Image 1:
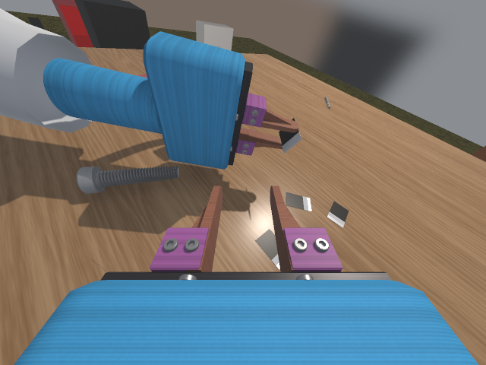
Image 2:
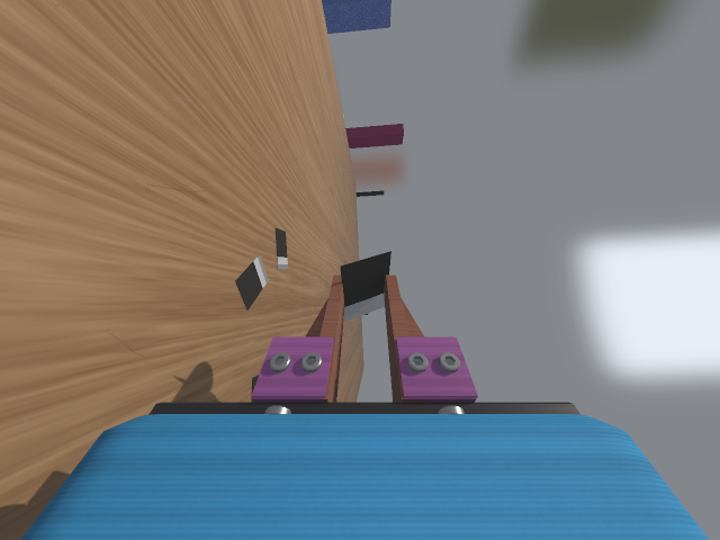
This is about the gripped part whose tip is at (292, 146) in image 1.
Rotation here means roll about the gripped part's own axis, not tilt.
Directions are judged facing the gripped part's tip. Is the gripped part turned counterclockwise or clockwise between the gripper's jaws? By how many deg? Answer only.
25° clockwise
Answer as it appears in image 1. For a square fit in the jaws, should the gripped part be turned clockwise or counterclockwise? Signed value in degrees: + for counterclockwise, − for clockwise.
25
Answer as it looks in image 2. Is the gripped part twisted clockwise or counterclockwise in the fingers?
Counterclockwise
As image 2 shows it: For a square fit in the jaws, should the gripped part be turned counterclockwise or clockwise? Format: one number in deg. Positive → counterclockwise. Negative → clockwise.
-25
